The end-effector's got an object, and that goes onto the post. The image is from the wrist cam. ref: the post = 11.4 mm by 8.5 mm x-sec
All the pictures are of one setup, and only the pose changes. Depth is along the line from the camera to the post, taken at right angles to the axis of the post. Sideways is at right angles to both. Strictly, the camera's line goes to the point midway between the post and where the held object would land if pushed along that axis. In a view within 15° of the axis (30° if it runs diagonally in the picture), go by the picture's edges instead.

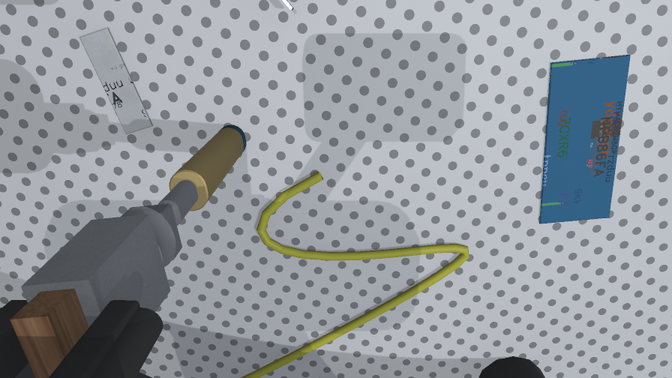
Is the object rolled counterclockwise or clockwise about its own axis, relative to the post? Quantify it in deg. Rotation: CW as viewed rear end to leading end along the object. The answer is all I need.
0°
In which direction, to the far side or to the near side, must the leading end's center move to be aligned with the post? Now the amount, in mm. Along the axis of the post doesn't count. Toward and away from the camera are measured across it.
0 mm
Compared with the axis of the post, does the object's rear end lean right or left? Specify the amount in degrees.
0°
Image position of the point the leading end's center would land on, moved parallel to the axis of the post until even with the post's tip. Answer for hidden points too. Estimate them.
[167, 215]

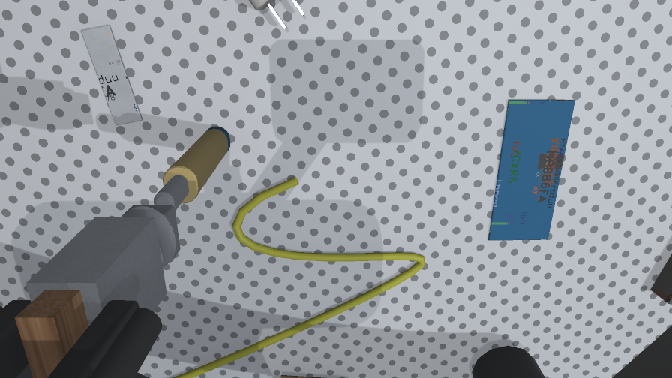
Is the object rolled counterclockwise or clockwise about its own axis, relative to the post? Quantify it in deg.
0°
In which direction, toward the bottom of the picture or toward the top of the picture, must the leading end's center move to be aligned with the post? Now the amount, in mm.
4 mm down
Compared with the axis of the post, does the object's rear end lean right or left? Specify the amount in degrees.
3° left
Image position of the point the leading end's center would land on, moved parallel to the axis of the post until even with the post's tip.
[180, 197]

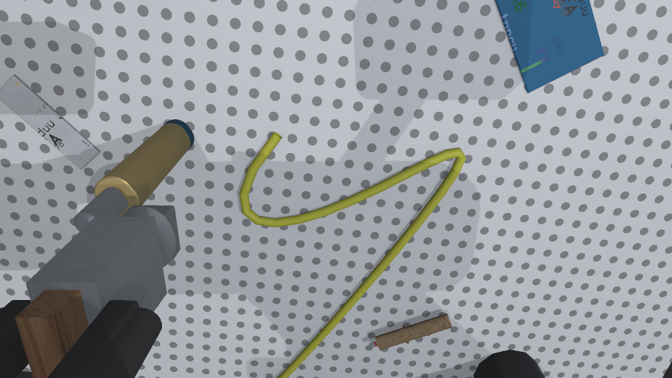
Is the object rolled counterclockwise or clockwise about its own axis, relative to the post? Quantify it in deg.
29° clockwise
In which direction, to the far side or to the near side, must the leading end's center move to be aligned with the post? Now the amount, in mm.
18 mm to the far side
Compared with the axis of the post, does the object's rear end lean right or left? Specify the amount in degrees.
4° left
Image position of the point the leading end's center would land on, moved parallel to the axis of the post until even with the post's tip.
[159, 225]

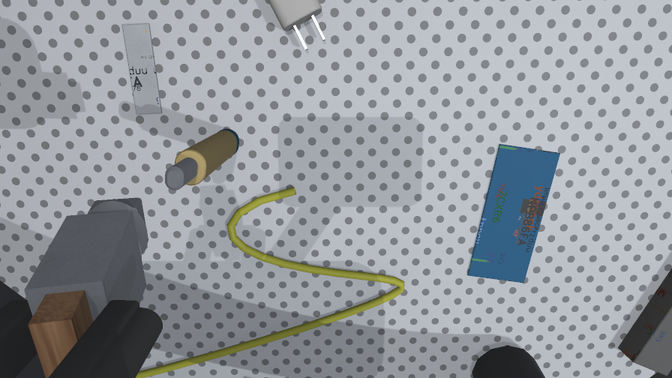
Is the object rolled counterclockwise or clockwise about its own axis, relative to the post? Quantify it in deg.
8° counterclockwise
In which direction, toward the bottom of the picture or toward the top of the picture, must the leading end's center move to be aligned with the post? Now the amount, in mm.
3 mm up
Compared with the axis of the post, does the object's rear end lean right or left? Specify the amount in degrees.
12° right
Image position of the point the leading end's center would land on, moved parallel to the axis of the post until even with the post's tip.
[172, 185]

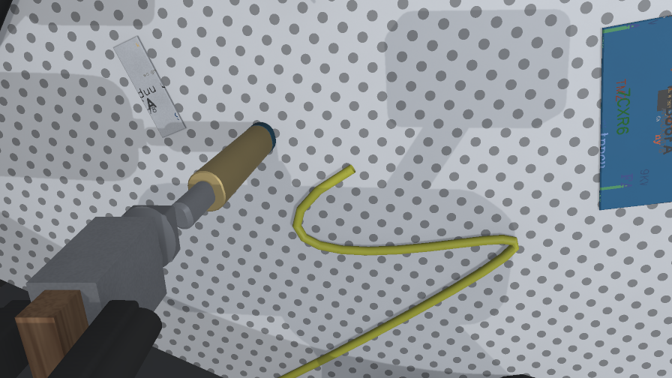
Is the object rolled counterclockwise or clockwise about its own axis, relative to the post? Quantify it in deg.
12° clockwise
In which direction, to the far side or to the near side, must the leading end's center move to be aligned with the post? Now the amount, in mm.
1 mm to the near side
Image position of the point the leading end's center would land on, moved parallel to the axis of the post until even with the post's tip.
[172, 213]

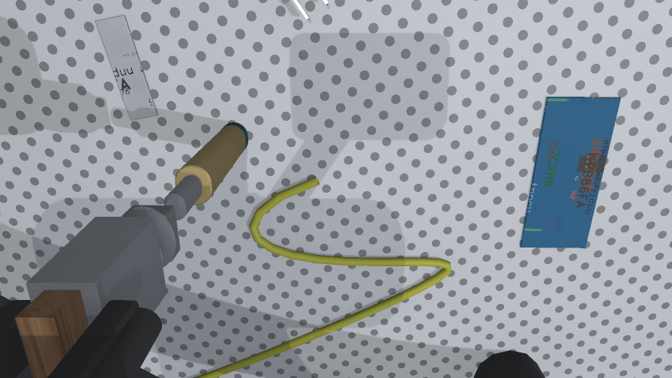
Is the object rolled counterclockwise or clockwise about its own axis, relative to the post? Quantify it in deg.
0°
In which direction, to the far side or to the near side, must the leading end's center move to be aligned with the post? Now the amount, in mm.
0 mm
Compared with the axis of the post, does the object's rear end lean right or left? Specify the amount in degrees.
0°
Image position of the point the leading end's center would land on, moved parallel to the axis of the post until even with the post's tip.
[173, 208]

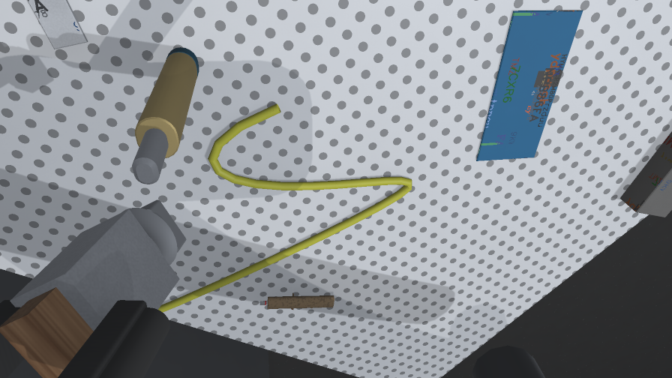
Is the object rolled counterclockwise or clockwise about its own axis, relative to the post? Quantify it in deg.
27° counterclockwise
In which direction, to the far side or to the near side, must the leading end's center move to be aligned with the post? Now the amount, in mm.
13 mm to the near side
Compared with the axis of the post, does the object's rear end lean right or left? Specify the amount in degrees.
14° left
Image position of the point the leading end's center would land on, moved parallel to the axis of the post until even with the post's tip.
[161, 207]

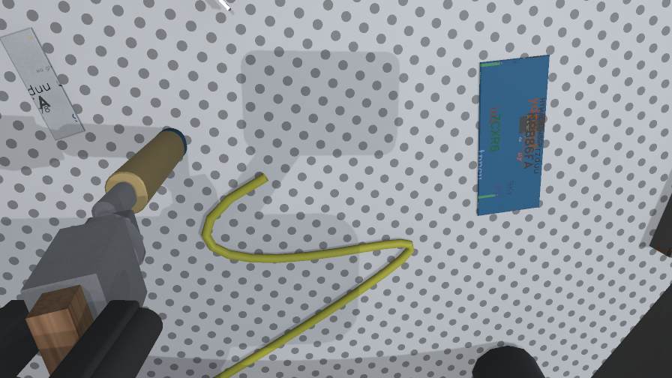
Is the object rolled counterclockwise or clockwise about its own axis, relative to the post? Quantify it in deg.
1° counterclockwise
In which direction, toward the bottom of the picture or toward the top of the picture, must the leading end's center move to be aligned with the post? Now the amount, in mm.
4 mm up
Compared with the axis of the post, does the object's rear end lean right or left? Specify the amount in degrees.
8° right
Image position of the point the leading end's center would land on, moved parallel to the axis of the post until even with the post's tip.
[123, 228]
